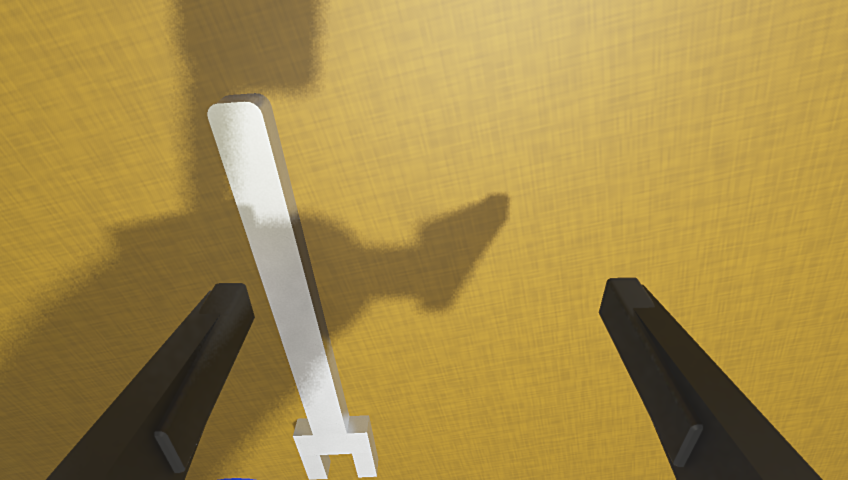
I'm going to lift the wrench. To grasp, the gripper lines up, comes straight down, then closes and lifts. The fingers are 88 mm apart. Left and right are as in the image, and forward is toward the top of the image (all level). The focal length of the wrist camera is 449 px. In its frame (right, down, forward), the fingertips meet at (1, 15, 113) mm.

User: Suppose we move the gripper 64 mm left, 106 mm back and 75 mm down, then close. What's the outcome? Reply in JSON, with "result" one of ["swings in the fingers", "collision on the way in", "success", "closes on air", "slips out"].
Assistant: {"result": "success"}
